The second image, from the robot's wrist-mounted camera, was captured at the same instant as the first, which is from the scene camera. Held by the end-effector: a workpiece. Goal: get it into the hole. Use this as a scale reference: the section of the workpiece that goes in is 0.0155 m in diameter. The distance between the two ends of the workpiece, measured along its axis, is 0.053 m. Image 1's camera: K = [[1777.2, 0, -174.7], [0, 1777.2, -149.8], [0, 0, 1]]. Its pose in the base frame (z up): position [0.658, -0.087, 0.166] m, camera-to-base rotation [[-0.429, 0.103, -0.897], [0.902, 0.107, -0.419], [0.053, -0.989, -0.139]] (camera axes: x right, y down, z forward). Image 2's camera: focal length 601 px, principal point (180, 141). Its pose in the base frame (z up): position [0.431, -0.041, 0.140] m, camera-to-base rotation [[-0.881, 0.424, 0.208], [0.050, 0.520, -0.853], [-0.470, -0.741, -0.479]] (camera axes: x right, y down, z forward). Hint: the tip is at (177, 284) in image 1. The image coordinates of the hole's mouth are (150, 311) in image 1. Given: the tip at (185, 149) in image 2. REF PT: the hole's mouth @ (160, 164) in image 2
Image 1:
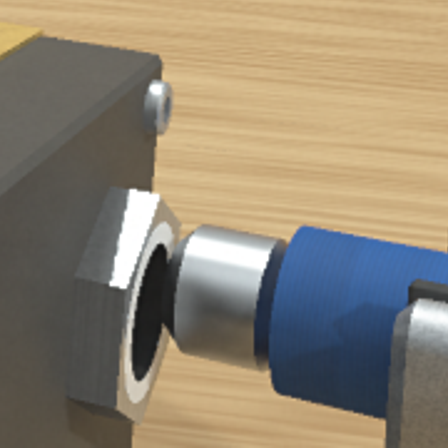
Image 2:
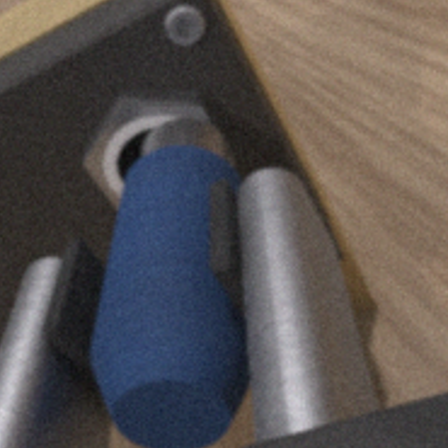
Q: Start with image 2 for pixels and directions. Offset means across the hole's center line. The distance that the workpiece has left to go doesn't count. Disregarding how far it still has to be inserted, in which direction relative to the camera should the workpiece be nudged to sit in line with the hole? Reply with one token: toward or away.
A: away
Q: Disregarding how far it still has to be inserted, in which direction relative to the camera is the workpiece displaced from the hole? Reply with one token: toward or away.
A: toward
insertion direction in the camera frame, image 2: [-0.05, -0.52, 0.85]
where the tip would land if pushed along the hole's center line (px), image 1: (164, 282)
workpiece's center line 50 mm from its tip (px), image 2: (172, 395)
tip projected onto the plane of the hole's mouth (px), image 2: (185, 144)
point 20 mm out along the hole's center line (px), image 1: (323, 350)
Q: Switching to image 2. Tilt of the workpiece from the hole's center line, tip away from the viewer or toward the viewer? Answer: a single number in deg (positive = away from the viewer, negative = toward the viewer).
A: 0
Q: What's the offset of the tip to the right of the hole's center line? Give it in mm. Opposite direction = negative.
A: 4.9
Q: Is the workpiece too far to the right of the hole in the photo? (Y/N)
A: Y
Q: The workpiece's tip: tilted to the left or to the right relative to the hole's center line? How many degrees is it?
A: right, 5°
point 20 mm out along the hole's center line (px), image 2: (162, 235)
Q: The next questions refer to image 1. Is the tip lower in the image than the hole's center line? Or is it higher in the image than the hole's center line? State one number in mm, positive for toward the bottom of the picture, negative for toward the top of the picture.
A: -3.7
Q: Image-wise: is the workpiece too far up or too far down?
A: Too far up
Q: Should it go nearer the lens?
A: Yes
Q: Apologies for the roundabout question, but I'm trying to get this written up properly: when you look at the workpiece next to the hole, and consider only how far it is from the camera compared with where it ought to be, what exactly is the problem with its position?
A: It's too far from the camera
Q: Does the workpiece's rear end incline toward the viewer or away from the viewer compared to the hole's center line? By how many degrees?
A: toward, 5°
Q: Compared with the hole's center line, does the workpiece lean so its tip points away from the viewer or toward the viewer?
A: away
